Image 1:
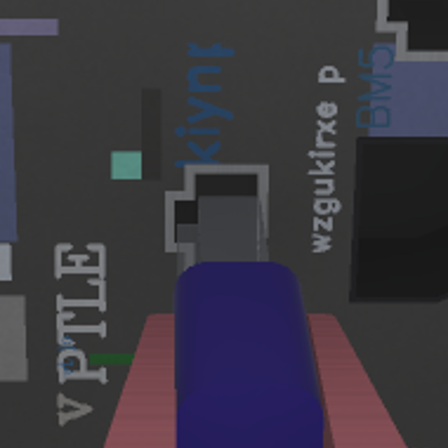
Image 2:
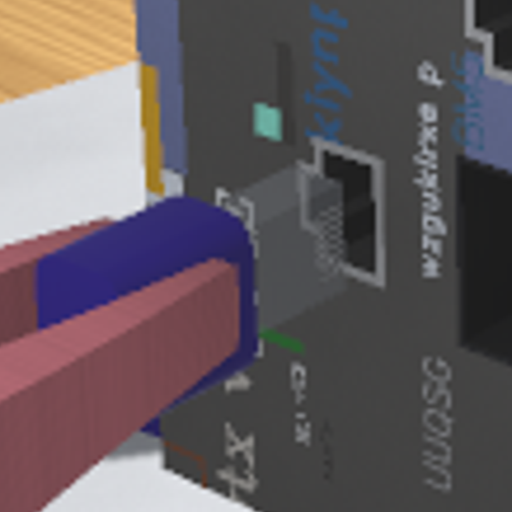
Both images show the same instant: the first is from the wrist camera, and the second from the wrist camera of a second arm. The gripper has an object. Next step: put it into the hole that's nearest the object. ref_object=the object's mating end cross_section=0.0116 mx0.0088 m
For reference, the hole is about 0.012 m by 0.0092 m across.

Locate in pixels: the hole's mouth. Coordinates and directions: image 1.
(226, 221)

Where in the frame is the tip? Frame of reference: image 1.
(228, 243)

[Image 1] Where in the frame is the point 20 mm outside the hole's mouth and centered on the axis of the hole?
(236, 339)

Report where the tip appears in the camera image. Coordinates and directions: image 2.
(320, 226)

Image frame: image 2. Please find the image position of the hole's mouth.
(349, 212)

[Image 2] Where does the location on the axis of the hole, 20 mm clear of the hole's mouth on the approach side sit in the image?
(208, 282)

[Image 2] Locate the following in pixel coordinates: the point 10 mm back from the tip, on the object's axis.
(250, 261)

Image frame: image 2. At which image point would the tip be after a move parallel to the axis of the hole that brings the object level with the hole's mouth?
(349, 212)

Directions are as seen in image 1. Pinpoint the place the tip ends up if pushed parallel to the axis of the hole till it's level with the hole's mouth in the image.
(226, 221)

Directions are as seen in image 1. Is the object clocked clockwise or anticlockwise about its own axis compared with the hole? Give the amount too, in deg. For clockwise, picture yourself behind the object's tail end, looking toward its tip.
0°

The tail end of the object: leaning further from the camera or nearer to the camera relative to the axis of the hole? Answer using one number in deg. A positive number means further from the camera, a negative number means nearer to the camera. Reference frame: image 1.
0
